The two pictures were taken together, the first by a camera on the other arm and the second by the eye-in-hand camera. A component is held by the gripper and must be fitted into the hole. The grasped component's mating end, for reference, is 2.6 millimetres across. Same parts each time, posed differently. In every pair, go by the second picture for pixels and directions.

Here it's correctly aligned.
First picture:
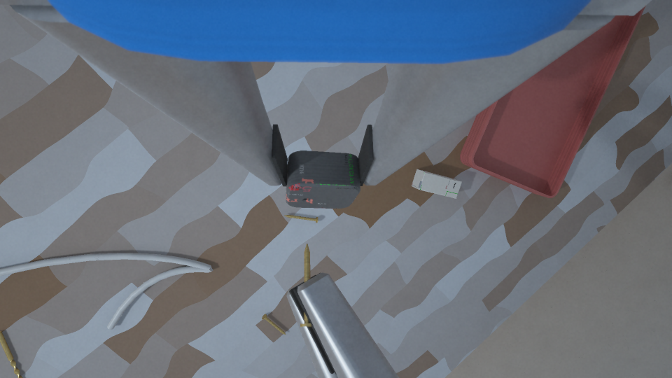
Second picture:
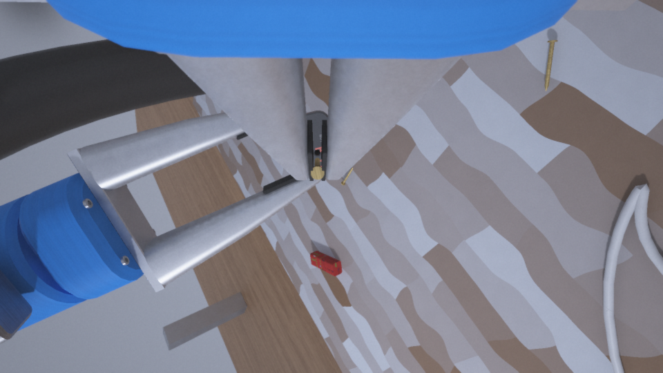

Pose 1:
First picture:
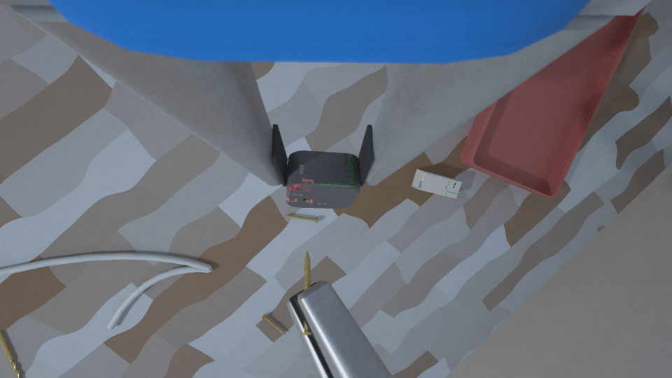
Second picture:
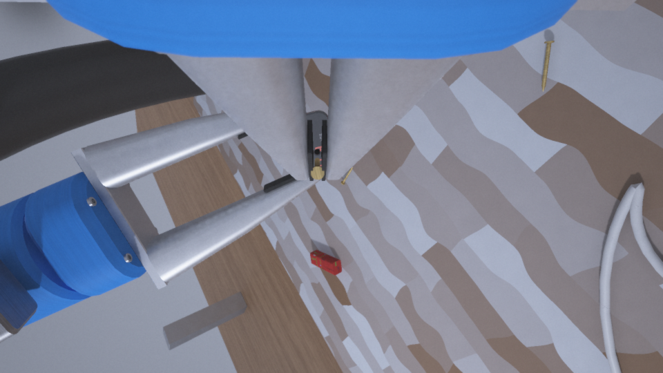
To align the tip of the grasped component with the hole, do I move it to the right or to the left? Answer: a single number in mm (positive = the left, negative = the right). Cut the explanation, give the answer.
0.0
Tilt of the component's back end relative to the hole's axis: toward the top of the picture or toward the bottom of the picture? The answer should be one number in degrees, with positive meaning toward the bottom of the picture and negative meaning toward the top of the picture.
0
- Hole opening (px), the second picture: (317, 151)
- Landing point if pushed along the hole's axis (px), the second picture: (317, 151)

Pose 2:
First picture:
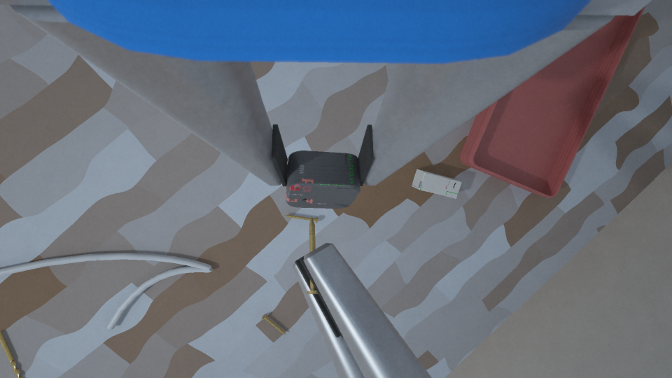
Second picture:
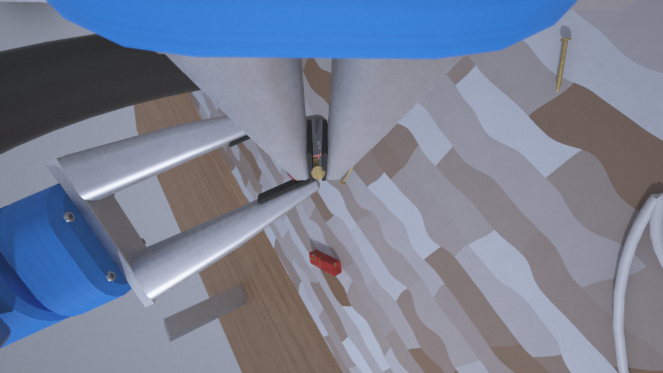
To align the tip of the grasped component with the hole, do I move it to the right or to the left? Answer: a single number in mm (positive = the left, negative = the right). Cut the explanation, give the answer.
0.1
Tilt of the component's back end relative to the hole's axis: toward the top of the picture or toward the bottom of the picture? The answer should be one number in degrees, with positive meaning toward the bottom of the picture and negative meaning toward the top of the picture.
-2
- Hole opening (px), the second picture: (315, 160)
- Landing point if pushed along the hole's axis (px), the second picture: (315, 156)

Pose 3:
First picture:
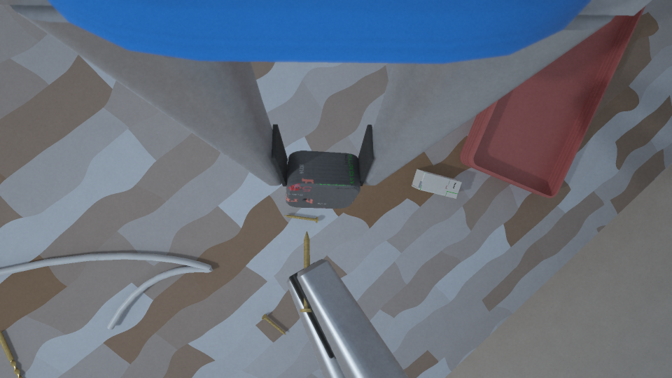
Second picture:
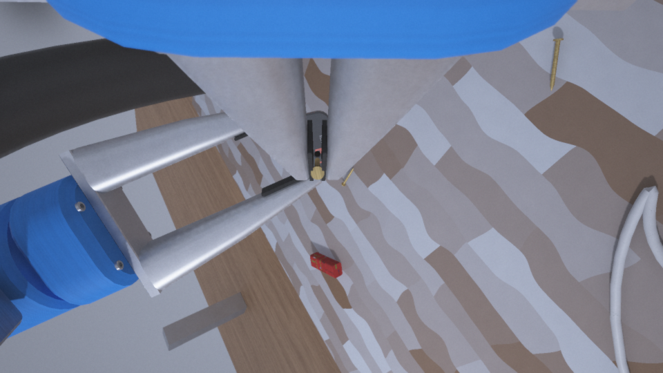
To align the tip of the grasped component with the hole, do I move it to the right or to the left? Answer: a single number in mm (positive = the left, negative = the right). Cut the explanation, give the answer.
0.0
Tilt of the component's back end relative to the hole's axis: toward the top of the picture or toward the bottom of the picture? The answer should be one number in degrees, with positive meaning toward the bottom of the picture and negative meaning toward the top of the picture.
0
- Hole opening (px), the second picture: (317, 154)
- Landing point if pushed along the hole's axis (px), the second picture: (317, 154)

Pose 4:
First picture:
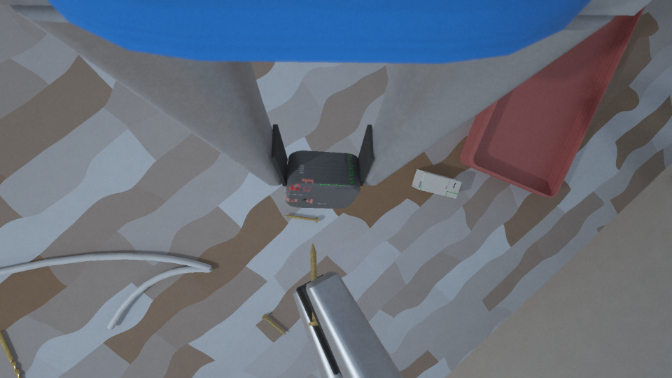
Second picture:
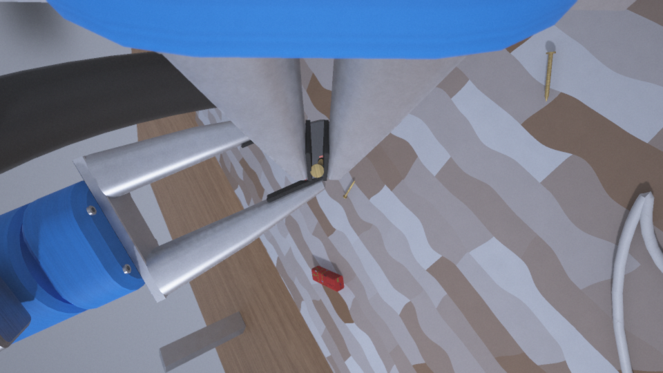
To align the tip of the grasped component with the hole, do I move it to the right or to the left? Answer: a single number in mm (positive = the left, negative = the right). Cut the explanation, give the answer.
-0.1
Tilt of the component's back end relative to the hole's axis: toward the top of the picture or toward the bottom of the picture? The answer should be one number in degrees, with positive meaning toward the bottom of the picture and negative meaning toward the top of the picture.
0
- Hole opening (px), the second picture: (321, 160)
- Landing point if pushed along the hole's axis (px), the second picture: (321, 156)

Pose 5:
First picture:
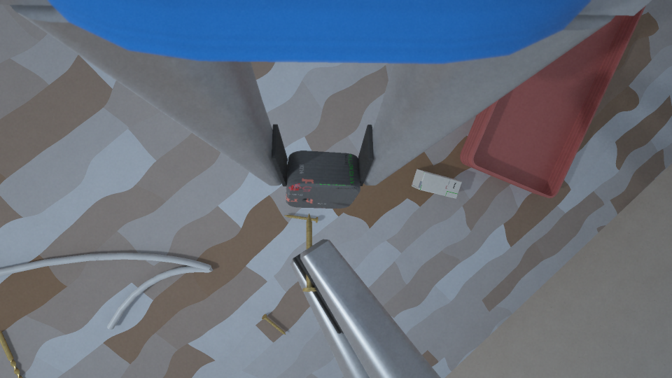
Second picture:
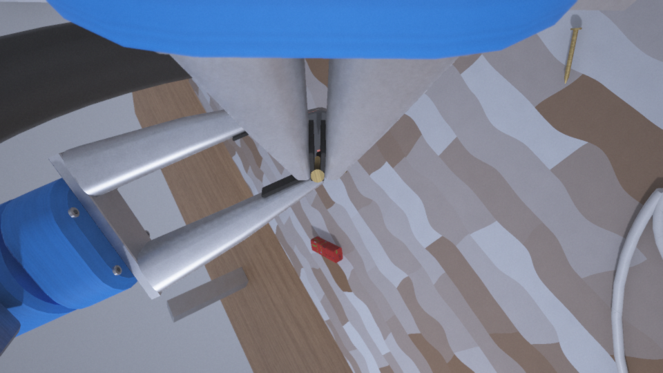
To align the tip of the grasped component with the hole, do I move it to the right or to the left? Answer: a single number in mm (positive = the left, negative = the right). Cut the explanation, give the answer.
-1.1
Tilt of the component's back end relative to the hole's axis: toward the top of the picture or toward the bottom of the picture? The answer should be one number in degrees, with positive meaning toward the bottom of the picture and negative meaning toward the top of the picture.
0
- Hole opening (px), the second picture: (319, 154)
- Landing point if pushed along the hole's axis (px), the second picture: (317, 153)
